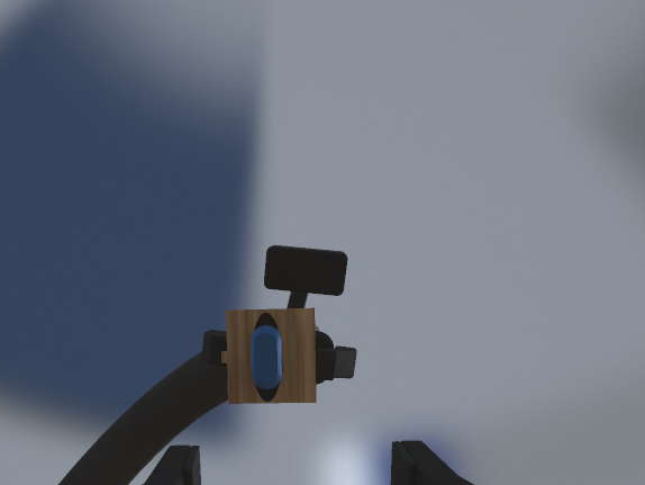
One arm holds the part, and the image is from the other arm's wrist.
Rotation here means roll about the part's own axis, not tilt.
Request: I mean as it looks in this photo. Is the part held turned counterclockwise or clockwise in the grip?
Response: counterclockwise

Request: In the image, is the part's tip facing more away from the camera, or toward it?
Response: toward

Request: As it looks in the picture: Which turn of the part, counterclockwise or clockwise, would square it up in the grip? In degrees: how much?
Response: clockwise, 9°

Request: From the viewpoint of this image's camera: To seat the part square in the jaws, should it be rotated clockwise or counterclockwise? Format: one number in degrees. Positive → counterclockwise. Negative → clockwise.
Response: -9
